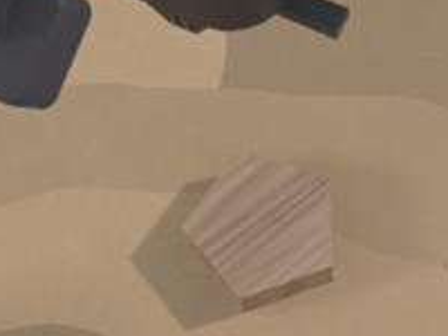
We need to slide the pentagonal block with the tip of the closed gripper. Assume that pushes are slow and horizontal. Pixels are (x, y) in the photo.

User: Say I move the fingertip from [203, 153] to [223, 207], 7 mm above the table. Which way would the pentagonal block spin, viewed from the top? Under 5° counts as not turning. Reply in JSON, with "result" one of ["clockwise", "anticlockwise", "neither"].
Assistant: {"result": "anticlockwise"}
